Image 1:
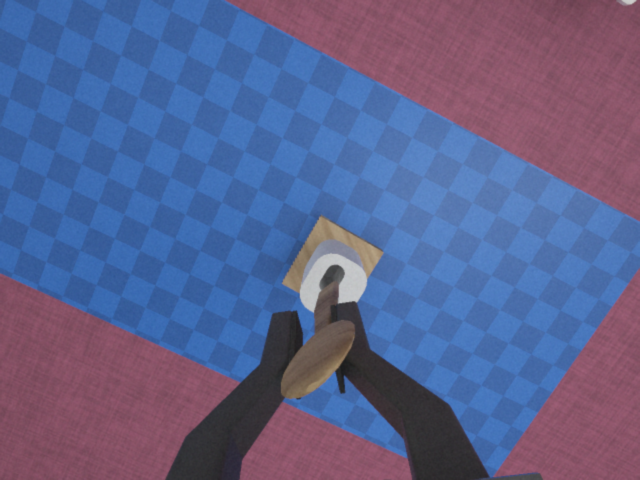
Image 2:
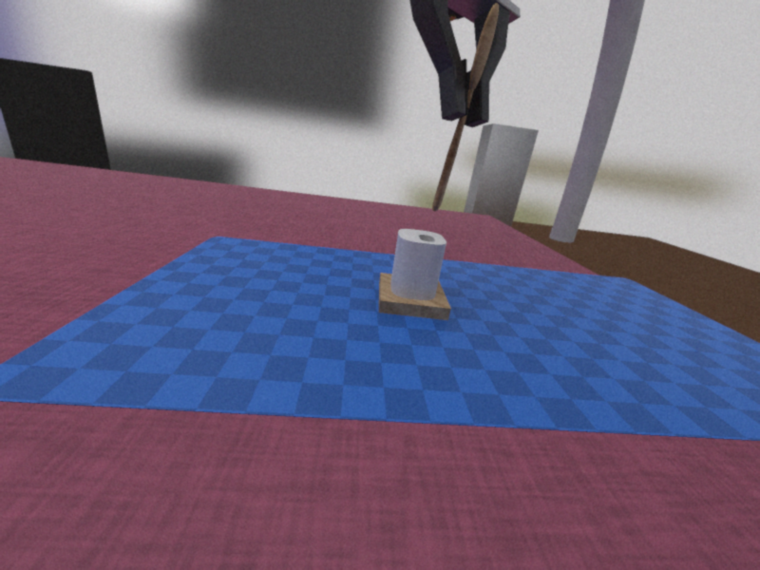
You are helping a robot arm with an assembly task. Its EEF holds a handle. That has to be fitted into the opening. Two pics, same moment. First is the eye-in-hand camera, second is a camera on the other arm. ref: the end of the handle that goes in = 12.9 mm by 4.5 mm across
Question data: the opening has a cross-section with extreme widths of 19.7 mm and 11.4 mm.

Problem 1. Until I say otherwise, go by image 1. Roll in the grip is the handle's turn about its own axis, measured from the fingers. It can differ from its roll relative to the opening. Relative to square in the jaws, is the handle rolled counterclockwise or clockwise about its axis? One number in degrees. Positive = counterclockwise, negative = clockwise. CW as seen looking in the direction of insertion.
+29
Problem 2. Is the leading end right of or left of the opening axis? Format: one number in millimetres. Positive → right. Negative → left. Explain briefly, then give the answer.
Leading end at (329, 288), opening at (331, 279)
Gap along the axis ≈ 20.9 mm
Pushed straight in, it lands at (329, 277)
Its miss has a component of 2.9 px left
Scale that way ≈ 1.65 px/mm
Offset = 2.9 / 1.65 = 1.8 mm
Answer: -1.8
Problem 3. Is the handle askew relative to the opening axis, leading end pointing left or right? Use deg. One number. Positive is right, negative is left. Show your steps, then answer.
Leading end at (329, 288)
50 mm back along its center line: (325, 313)
If it were straight, that would be at (329, 327)
The difference has a component of 4.3 px left
At about 2.38 px/mm, that's 4.3 / 2.38 = 1.8 mm
Its rear end leans asin(1.8 / 50) = 2° that way, so its leading end points right
Answer: +2
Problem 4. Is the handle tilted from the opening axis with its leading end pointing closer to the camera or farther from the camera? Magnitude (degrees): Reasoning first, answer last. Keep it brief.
Leading end at (329, 288)
50 mm back along its center line: (325, 313)
If it were straight, that would be at (329, 327)
The difference has a component of 13.3 px closer to the camera
At about 2.23 px/mm, that's 13.3 / 2.23 = 6.0 mm
Its rear end leans asin(6.0 / 50) = 7° that way, so its leading end points farther from the camera
Answer: farther, 7°
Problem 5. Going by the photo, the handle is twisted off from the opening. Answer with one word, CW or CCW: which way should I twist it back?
CCW
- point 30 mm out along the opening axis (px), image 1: (332, 296)
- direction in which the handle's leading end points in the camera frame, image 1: [0.06, -0.08, 0.99]
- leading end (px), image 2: (435, 210)
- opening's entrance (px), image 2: (426, 238)
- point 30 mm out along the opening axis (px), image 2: (434, 196)
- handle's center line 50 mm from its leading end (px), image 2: (457, 134)
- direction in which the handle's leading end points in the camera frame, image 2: [-0.21, 0.86, 0.46]
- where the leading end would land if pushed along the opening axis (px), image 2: (429, 238)
